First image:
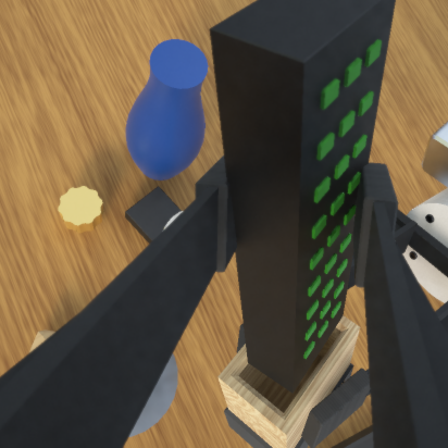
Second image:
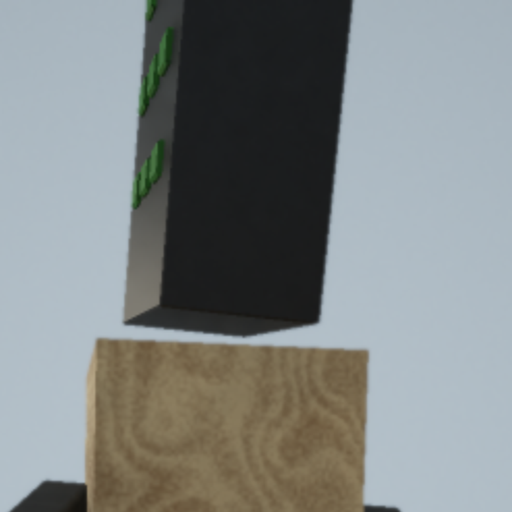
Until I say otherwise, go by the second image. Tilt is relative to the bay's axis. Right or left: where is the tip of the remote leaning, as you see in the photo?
left
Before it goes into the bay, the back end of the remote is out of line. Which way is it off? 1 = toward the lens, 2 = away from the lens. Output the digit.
1
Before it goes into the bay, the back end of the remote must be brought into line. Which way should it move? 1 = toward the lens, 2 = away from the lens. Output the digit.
2
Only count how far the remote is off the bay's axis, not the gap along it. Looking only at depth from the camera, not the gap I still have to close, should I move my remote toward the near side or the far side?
Toward the far side.
